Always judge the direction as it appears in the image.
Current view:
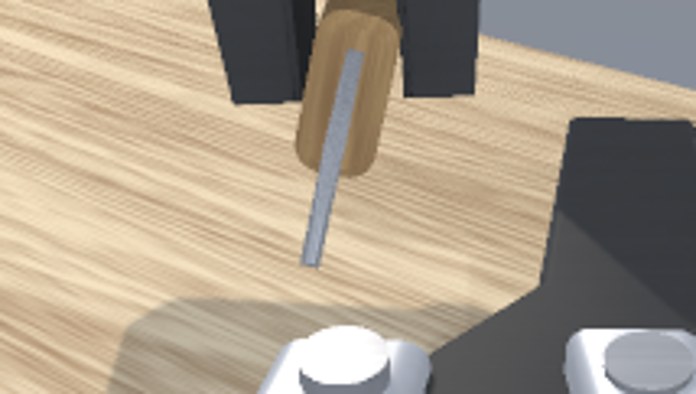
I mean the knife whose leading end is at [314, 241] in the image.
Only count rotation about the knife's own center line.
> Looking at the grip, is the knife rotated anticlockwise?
no

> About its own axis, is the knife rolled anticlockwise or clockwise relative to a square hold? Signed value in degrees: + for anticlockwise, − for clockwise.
-16
